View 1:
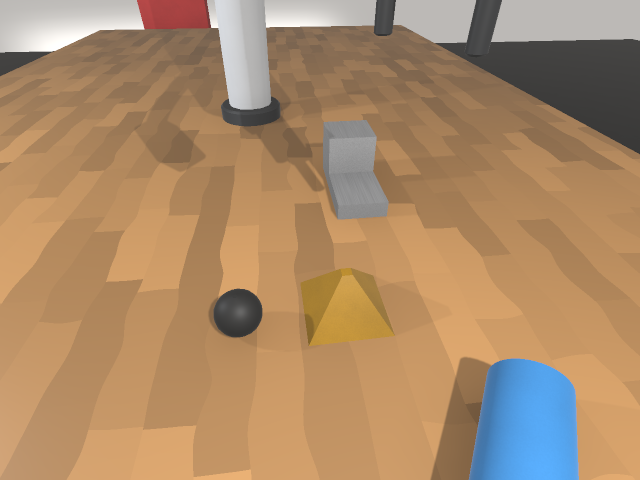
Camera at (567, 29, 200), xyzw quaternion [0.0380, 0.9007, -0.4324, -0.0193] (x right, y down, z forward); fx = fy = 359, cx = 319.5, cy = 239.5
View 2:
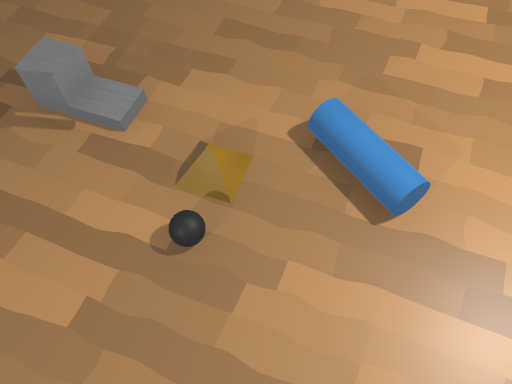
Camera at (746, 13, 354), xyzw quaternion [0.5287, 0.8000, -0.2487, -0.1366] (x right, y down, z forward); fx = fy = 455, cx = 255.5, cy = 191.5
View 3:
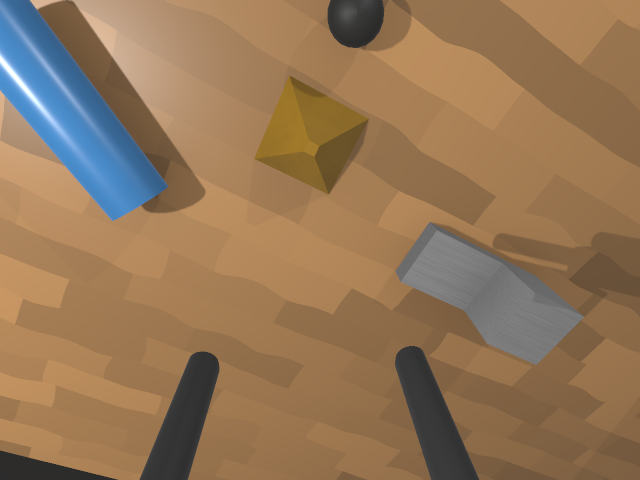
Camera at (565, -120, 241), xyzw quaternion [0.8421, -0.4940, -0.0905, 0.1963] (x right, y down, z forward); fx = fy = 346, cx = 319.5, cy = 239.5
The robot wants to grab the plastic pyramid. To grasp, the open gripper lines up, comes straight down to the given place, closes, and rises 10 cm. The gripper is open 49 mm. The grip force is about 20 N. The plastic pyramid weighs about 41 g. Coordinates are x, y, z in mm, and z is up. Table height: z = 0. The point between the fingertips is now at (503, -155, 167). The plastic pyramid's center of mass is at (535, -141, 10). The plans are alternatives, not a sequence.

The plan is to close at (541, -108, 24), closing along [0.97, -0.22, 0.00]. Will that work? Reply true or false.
false

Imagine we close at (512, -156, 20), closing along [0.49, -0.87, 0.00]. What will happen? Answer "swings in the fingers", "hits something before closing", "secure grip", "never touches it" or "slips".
never touches it

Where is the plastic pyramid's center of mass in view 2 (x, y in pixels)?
(213, 164)
